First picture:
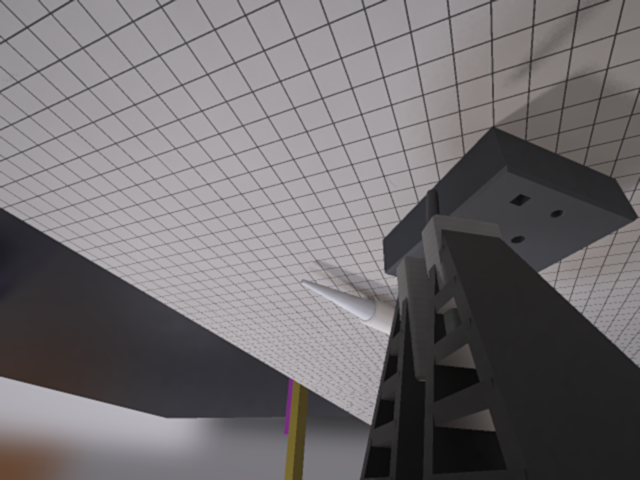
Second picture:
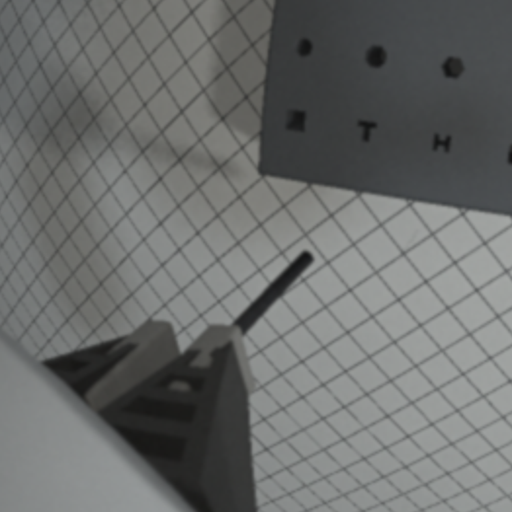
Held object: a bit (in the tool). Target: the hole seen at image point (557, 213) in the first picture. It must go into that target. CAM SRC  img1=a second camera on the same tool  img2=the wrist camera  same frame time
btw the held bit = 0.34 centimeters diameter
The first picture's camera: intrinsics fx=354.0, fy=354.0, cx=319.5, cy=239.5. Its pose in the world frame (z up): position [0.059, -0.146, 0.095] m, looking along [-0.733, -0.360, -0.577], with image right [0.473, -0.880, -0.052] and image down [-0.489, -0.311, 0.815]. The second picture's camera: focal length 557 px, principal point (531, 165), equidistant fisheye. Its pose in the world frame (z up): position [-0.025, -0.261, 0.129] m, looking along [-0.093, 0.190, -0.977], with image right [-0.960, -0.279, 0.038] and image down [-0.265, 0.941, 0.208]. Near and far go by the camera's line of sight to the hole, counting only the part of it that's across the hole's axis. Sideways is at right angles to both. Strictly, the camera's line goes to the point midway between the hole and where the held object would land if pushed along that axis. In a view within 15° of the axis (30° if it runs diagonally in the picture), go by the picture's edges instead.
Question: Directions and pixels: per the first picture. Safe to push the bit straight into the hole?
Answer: No. Swing the bit's rear end 24 deg to the far side, pivoting on its leading end. Shift the bit 31.0 mm right and 31.3 mm to the far side. Then push it straight in.
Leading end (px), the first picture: (432, 193)
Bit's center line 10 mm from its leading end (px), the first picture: (432, 209)
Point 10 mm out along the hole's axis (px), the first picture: (568, 239)
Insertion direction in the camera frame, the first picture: [0.05, -0.81, 0.58]
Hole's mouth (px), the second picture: (303, 47)
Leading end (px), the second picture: (308, 255)
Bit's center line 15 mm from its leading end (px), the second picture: (268, 297)
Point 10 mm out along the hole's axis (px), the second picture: (285, 47)
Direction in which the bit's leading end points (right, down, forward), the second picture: [0.27, -0.45, 0.85]
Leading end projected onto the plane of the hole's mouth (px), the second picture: (313, 250)
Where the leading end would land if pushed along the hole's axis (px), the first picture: (430, 186)
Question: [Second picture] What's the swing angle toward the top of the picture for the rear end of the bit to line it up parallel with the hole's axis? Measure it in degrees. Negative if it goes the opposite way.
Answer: 6
